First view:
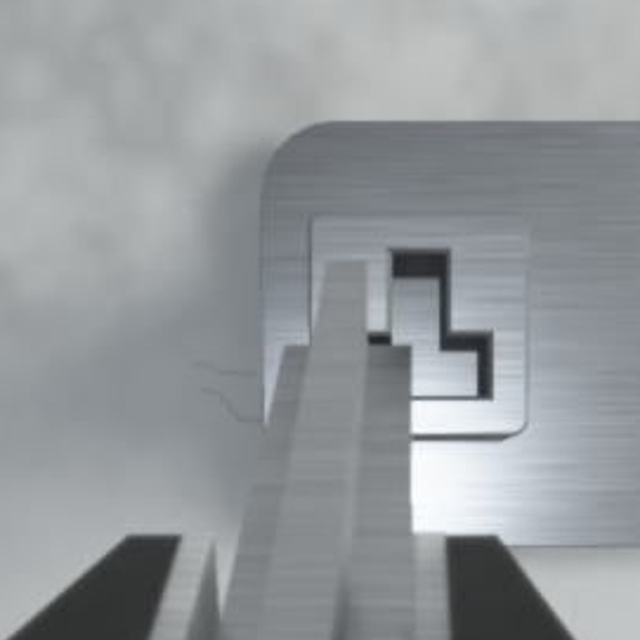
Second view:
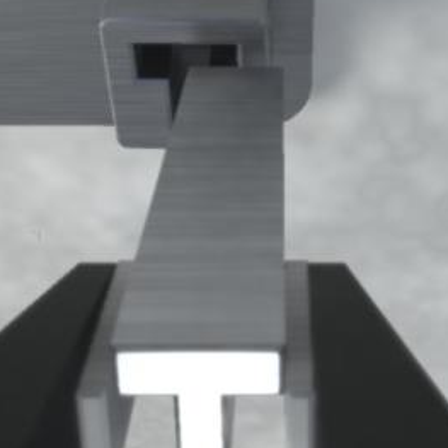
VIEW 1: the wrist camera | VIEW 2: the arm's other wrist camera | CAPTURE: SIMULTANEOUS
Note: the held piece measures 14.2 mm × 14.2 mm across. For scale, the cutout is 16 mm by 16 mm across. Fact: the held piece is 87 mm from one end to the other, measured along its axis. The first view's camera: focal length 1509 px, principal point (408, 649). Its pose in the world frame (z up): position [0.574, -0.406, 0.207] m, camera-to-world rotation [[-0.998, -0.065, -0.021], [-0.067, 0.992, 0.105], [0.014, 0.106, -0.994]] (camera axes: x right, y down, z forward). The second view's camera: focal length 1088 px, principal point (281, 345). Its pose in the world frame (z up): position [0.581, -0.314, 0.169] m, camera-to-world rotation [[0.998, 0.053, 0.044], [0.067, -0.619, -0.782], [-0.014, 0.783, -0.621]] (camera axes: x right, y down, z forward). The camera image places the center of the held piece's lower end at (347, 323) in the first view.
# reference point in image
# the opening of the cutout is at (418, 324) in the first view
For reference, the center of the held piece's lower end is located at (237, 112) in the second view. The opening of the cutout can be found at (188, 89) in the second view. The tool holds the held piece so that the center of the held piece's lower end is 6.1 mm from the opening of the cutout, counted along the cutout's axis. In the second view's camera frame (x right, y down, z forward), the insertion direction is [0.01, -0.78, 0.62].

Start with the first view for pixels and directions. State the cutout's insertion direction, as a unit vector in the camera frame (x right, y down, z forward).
[-0.01, -0.11, 0.99]
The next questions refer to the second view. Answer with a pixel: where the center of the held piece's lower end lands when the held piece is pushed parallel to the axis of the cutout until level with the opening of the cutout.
(238, 86)
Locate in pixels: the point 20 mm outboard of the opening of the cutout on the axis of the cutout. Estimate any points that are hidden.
(179, 176)
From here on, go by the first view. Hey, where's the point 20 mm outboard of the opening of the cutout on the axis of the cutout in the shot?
(423, 303)
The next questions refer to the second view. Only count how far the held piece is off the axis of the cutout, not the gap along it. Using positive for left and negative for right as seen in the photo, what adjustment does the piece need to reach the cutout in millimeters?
+7.9 mm
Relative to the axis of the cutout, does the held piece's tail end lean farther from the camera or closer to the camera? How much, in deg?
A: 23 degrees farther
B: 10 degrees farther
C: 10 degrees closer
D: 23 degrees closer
D
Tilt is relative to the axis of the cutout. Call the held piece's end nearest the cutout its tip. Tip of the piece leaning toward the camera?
No
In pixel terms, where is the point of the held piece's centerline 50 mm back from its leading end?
(221, 242)
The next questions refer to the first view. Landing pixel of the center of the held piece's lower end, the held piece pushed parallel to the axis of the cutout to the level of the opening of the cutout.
(349, 329)
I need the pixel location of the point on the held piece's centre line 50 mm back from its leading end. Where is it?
(326, 503)
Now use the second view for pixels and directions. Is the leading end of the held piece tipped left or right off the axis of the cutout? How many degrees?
Right, 2 degrees
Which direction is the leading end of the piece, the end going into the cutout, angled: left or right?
right
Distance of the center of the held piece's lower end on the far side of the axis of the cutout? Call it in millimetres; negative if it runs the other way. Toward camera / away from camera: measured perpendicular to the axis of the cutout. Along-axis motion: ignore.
-1.5
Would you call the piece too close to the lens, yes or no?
Yes
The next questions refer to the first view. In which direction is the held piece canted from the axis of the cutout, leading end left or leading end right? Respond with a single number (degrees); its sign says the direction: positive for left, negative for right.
-1
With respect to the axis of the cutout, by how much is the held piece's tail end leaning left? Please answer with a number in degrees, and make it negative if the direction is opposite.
1
